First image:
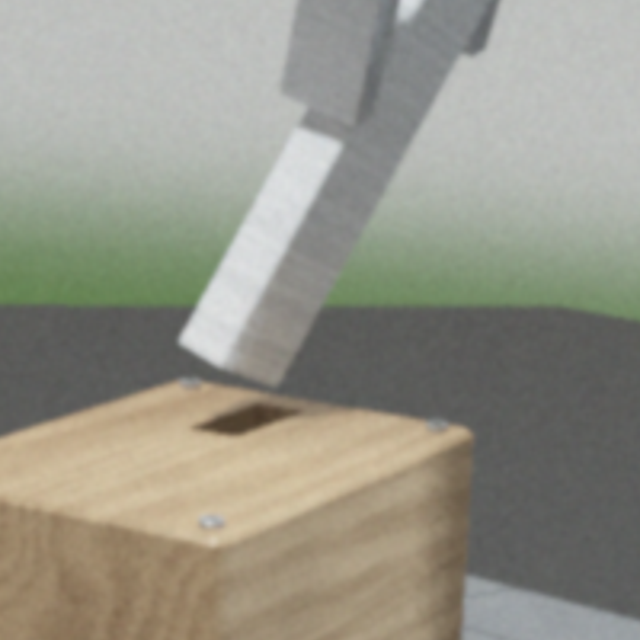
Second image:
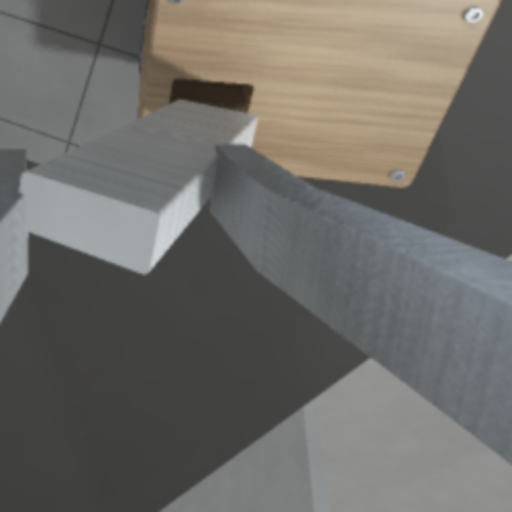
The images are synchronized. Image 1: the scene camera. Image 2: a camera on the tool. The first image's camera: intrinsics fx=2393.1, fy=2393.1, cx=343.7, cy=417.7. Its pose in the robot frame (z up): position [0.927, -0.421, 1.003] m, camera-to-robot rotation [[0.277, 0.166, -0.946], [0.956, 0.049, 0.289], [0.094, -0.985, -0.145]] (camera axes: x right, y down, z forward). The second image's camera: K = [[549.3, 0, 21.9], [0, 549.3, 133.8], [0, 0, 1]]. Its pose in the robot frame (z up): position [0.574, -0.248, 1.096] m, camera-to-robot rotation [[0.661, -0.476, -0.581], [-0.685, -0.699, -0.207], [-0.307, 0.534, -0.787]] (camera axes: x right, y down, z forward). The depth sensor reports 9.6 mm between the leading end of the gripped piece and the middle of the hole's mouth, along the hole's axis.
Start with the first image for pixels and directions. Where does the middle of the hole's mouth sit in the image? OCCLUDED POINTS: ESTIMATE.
(247, 419)
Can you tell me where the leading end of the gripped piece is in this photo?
(228, 364)
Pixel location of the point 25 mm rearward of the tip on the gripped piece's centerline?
(297, 241)
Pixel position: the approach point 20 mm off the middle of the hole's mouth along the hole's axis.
(250, 309)
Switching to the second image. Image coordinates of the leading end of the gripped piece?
(212, 123)
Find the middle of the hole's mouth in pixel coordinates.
(210, 96)
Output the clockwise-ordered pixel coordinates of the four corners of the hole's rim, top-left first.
(172, 77), (255, 84), (247, 114), (168, 107)
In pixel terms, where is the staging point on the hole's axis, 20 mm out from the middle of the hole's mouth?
(216, 132)
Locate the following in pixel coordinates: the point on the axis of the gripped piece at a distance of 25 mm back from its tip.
(191, 139)
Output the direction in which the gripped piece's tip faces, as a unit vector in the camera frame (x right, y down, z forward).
[0.51, -0.18, 0.84]
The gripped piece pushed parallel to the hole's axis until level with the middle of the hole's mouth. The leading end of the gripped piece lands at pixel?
(210, 107)
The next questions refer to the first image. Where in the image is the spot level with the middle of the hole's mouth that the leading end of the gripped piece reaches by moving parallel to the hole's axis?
(227, 417)
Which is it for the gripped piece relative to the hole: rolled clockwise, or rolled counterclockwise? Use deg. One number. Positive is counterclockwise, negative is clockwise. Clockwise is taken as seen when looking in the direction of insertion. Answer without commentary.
0.0
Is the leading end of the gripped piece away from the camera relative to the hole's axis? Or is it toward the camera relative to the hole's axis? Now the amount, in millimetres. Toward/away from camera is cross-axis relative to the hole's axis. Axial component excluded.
1 mm away
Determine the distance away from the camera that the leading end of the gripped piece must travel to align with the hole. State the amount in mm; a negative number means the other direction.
-1
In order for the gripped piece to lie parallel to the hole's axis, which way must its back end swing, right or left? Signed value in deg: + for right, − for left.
-27.1
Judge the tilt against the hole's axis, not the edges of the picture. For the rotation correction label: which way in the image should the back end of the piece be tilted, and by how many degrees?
Left, 27.1°
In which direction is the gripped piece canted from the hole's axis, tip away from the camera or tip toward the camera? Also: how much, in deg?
7.8° toward
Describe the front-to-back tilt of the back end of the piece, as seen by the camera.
Leaning away from the camera
